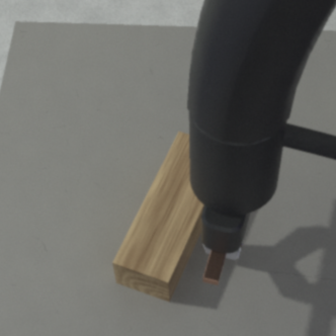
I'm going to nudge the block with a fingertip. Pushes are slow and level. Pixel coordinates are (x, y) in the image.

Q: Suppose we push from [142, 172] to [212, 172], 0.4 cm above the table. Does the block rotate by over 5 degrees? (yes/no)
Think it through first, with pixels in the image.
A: In the image, it goes mostly right.
The center of mass is at [174, 213]. Projected to the push's height, it's at [174, 221].
The push's line passes above the center of mass.
Pushing right, above the center of mass, turns it clockwise.
Answer: yes
